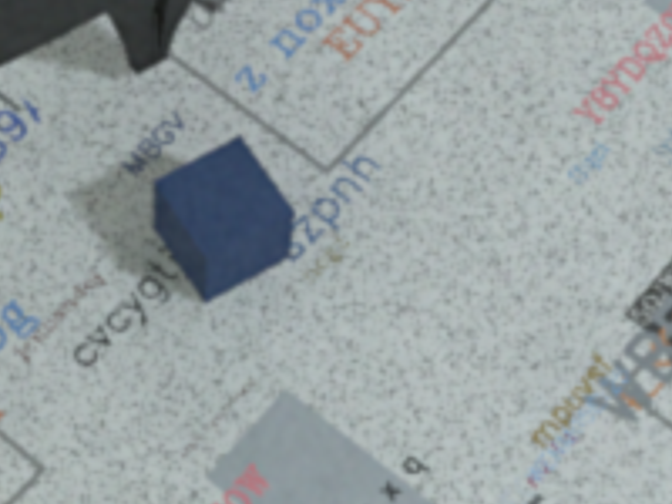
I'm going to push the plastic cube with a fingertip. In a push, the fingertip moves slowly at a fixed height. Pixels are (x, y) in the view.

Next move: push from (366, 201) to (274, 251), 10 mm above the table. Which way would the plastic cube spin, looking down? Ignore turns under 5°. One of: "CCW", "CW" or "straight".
CW
